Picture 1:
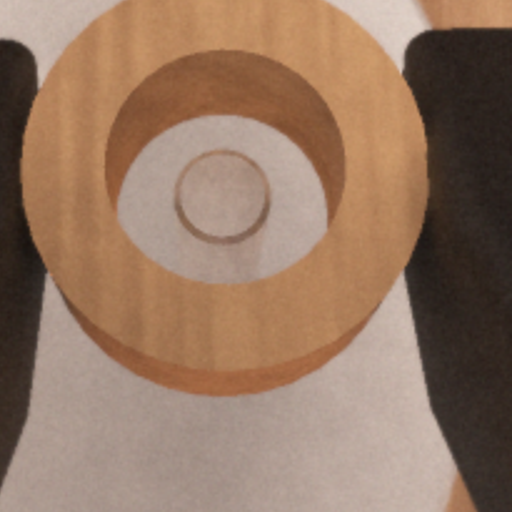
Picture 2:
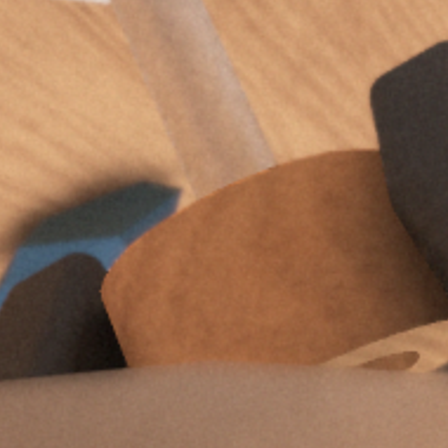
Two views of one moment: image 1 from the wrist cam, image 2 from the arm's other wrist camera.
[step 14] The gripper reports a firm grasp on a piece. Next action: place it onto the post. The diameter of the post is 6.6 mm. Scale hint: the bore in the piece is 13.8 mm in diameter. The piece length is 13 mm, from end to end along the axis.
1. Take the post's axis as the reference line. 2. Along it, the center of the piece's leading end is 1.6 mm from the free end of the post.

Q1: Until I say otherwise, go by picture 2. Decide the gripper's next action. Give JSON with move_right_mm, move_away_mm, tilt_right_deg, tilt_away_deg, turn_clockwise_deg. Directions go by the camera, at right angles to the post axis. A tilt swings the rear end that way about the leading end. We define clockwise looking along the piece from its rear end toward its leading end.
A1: {"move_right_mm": 0.3, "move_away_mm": 1.8, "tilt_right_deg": 0, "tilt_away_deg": 0, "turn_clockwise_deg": 0}
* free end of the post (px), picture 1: (222, 195)
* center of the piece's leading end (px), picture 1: (222, 216)
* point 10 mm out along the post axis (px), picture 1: (225, 154)
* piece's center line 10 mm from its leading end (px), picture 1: (224, 176)
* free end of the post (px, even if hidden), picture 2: (252, 216)
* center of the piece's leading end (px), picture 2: (253, 231)
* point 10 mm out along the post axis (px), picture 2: (308, 341)
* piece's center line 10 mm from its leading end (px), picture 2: (310, 359)
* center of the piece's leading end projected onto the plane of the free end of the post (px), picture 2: (245, 211)
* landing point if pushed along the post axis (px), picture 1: (221, 221)
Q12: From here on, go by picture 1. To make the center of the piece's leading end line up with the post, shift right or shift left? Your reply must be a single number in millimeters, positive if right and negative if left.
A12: 0
